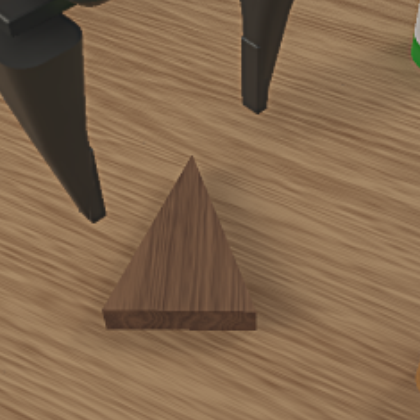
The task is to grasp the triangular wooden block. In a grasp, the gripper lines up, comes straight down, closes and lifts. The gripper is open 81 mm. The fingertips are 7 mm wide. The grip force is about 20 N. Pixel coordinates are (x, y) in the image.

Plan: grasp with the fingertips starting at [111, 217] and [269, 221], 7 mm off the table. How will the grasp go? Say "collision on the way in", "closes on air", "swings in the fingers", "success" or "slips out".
success
